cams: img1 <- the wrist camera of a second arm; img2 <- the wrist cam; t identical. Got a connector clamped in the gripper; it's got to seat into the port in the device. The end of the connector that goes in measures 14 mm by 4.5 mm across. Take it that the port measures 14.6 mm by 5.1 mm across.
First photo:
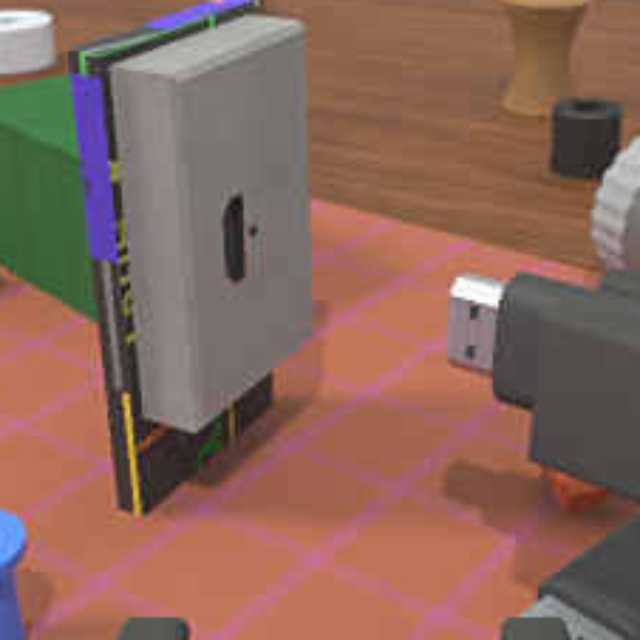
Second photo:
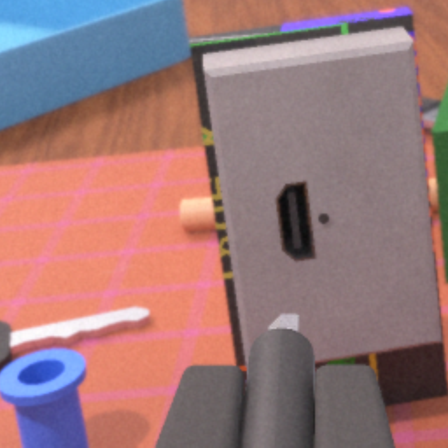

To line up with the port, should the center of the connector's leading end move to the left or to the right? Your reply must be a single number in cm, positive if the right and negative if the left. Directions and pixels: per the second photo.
0.61
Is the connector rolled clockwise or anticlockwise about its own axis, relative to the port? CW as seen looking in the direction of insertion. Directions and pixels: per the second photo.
clockwise
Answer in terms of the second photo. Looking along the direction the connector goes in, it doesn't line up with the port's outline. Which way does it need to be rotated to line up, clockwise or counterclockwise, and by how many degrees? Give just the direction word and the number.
counterclockwise 7
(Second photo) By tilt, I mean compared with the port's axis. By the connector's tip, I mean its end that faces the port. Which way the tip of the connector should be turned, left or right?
It should be turned to the left.
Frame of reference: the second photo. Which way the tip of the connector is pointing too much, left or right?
It points too much to the right.
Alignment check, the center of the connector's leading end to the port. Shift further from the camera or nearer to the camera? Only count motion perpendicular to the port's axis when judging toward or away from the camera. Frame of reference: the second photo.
nearer
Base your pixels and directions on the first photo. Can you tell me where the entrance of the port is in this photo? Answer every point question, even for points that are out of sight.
[234, 241]
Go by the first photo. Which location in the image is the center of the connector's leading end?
[454, 321]
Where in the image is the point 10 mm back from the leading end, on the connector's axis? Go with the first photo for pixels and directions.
[514, 338]
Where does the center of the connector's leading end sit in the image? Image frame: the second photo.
[283, 356]
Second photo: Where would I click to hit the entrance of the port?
[295, 222]
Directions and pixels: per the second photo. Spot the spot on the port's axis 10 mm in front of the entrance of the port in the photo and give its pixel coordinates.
[300, 245]
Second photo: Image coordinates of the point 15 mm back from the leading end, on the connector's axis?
[280, 413]
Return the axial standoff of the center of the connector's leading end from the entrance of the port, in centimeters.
4.24
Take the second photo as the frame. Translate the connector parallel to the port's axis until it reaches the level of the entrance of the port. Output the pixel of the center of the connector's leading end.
[264, 238]
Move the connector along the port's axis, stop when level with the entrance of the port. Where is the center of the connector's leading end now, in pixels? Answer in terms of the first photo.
[214, 267]
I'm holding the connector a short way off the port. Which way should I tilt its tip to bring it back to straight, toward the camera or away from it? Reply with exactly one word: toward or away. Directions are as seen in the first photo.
toward
